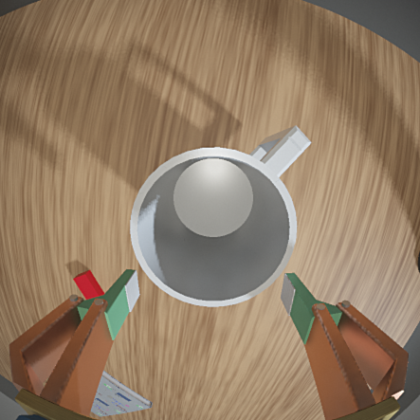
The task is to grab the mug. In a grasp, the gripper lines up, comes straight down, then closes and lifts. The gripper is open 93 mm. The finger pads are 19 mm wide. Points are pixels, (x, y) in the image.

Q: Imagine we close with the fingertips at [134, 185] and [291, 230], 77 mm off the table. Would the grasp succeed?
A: Yes.
